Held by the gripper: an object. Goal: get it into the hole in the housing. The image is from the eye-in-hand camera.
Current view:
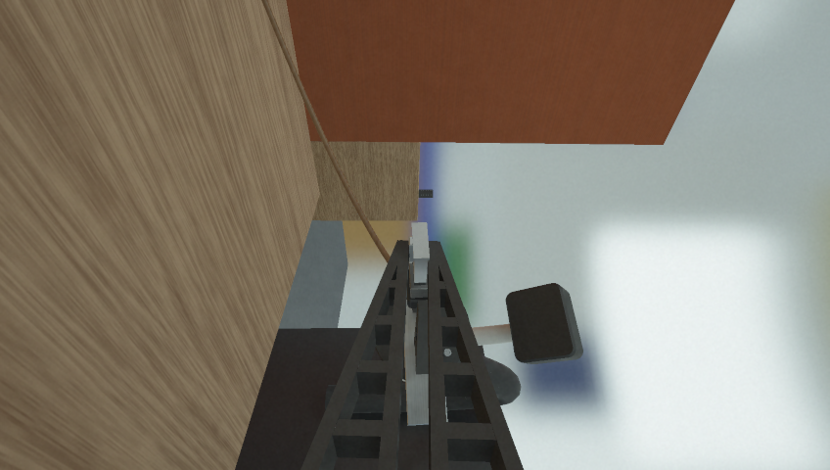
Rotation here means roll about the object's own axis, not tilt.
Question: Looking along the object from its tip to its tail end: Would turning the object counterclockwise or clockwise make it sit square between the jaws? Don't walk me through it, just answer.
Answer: Counterclockwise
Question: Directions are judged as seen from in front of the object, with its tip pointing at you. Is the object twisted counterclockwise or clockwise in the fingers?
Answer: Clockwise
